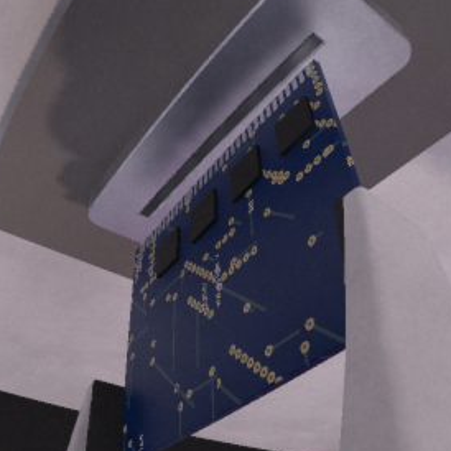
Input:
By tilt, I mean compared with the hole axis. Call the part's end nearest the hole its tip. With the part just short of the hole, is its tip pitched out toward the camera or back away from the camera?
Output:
Back away from the camera
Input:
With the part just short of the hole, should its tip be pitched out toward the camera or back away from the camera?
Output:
Out toward the camera
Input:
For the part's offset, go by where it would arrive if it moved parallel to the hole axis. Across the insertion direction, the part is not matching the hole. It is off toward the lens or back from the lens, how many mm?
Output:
Back from the lens, 0.8 mm.
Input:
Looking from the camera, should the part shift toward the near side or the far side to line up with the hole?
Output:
Near side
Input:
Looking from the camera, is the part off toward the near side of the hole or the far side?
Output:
Far side
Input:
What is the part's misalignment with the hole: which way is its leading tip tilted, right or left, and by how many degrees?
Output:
Left, 2 degrees
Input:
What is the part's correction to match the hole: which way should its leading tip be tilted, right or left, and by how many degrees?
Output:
Right, 2 degrees
